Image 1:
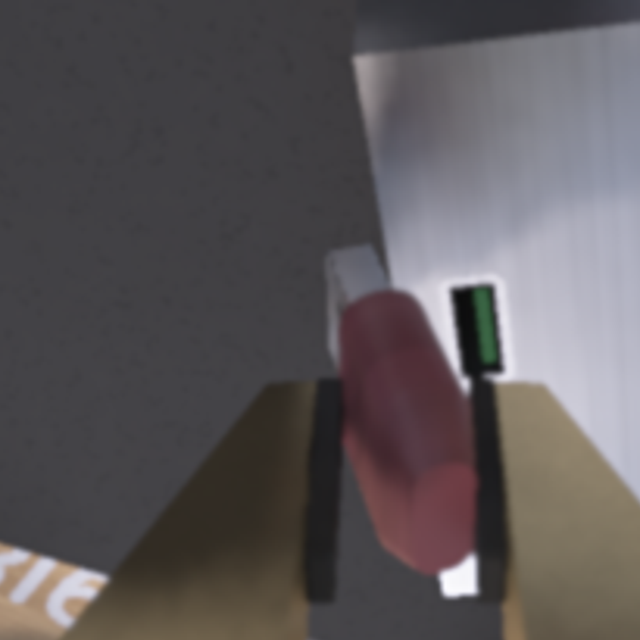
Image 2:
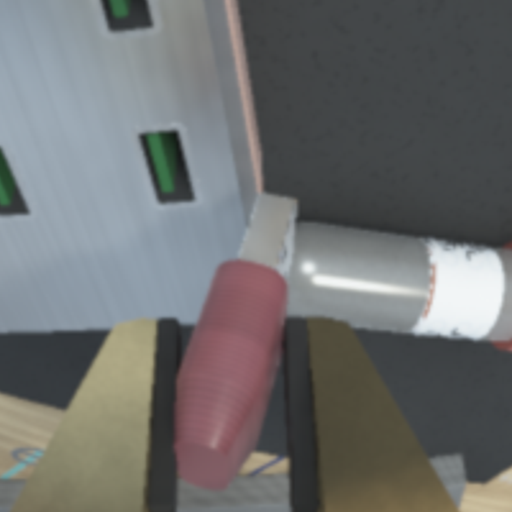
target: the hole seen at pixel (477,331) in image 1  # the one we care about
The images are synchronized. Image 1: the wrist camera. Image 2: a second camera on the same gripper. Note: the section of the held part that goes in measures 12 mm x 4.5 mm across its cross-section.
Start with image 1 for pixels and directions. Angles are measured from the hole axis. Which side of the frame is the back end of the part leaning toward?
Right
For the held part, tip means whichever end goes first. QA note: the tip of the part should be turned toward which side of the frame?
Right
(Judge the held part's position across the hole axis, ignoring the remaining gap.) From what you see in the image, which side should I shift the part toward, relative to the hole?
The right
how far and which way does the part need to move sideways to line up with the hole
12.7 mm right
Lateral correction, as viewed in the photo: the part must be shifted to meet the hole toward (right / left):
Right
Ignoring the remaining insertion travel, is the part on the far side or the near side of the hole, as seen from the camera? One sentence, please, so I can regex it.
It is on the near side.
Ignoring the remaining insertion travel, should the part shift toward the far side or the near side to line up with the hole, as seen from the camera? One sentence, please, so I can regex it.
It should shift toward the far side.
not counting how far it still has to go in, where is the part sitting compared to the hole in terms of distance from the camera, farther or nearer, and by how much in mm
nearer, 7.1 mm
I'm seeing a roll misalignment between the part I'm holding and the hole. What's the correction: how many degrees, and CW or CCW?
7° CCW
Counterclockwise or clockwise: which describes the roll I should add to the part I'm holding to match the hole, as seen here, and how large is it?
Counterclockwise, 7°.
